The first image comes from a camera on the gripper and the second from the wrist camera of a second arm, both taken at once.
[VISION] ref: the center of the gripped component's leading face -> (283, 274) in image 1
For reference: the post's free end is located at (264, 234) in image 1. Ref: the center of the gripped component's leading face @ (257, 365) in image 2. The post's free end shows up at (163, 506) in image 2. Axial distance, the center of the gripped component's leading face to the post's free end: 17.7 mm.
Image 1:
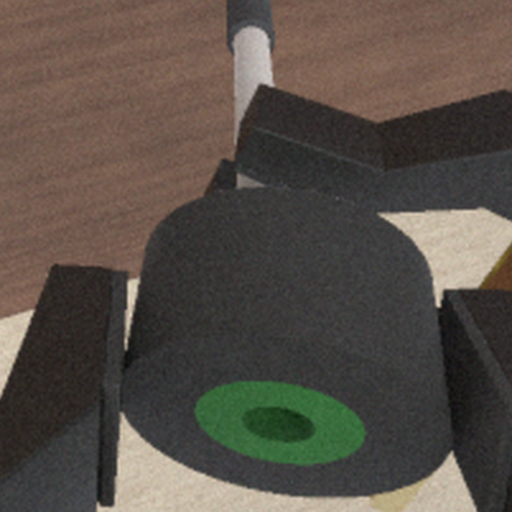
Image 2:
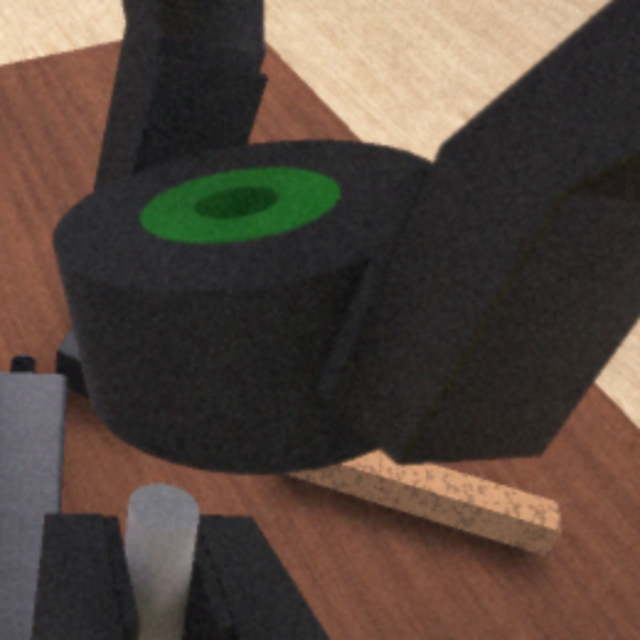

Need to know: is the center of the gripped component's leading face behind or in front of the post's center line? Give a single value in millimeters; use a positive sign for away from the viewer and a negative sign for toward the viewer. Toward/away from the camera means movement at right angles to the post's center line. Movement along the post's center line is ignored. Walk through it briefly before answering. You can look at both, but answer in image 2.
Image 2: leading end at (257, 365), post at (163, 506)
Image 1: leading end at (283, 274), post at (264, 234)
Let g be the gap along the axis, d the offset away from image 2's camera, and s the offset to the right in image 2
s ≈ 8.0 mm
In image 2 it looks 16.2 mm out along the axis: 0.77 g + 0.64 d - 0.04 s = 16.2
In image 1 it looks 5.0 mm out along the axis: 0.66 g - 0.52 d - 0.54 s = 5.0
Solving: g = 17.7 mm, d = 4.5 mm
Answer: 4.5
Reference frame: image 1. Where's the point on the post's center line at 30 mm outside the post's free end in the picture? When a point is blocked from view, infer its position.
(275, 405)
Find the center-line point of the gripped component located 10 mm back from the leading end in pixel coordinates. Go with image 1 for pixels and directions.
(281, 347)
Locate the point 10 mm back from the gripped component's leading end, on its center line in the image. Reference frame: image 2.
(247, 283)
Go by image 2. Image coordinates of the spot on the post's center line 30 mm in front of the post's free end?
(190, 266)
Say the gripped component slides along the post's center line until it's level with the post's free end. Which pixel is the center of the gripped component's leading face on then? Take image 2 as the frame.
(237, 495)
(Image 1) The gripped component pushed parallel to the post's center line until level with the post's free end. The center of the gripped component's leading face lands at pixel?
(275, 187)
